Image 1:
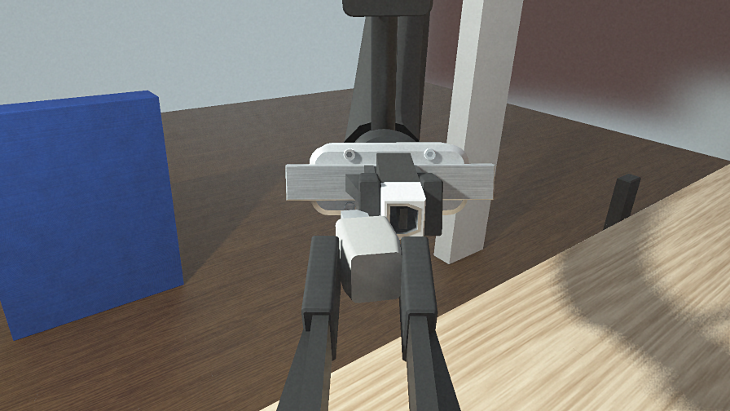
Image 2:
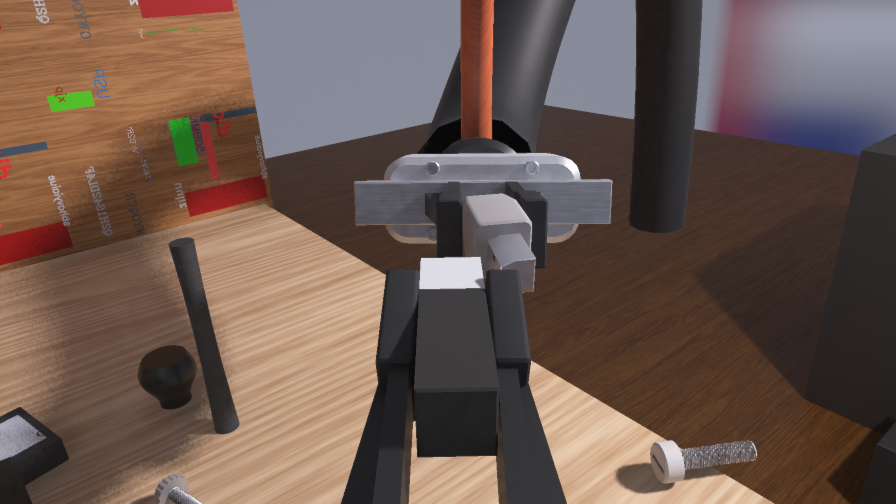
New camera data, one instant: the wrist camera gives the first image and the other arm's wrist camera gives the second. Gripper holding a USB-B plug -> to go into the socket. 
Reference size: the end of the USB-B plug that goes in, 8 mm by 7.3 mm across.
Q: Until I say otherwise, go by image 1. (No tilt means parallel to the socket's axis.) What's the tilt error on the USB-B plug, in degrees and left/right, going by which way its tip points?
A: 9° left
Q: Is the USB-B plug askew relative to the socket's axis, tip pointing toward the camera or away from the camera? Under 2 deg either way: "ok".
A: ok
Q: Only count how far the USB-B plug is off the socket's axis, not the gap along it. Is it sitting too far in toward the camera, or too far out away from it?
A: Too far in toward the camera
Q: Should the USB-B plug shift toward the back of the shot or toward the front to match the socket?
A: Toward the back
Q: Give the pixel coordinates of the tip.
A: [354, 223]
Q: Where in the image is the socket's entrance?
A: [403, 220]
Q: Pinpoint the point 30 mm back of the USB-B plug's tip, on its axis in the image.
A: [376, 277]
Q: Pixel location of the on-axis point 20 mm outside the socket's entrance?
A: [411, 256]
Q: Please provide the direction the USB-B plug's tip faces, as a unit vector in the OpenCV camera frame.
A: [-0.18, -0.36, 0.92]
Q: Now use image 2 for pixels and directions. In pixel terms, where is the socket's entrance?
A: [450, 284]
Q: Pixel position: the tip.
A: [517, 277]
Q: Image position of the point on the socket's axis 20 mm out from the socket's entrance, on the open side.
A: [449, 243]
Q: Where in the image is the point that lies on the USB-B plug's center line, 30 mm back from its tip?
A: [484, 217]
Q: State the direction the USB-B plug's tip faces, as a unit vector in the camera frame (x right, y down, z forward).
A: [0.18, 0.46, -0.87]
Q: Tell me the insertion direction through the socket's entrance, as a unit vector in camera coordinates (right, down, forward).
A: [0.02, 0.43, -0.90]
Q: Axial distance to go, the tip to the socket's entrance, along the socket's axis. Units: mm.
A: 2 mm
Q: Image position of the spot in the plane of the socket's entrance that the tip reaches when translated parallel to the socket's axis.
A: [519, 281]
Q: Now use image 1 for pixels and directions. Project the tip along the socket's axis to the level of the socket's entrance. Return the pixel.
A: [354, 219]
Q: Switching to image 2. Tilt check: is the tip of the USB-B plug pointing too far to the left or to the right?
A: right
